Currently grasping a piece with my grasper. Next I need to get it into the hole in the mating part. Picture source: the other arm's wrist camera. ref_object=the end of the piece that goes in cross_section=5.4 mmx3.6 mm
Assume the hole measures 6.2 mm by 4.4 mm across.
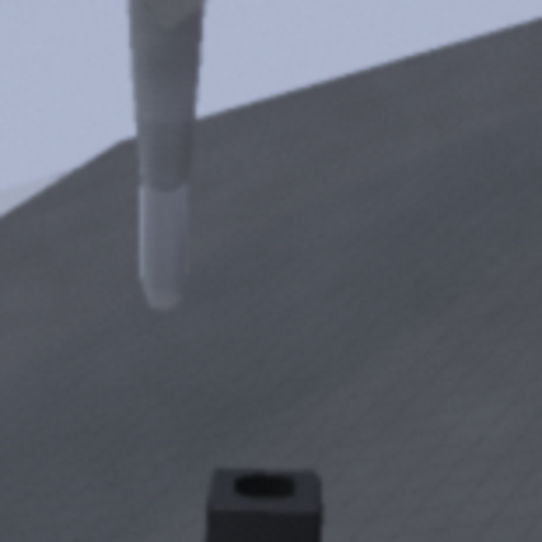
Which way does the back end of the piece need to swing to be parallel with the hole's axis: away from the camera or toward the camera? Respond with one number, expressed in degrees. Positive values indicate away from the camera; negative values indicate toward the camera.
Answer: 0

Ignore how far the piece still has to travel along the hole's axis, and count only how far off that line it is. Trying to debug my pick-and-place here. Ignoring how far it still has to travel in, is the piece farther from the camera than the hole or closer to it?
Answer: Farther

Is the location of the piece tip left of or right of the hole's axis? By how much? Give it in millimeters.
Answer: Left, 8 mm

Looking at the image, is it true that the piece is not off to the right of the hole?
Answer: Yes

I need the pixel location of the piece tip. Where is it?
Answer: [162, 305]

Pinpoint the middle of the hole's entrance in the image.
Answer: [265, 486]

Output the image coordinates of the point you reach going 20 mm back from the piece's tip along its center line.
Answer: [165, 50]

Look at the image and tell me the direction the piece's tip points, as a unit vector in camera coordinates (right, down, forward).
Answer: [-0.03, 0.94, 0.34]

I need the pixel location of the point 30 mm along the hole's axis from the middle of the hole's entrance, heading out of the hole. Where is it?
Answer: [276, 45]

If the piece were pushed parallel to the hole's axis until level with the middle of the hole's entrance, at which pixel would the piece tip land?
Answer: [162, 399]
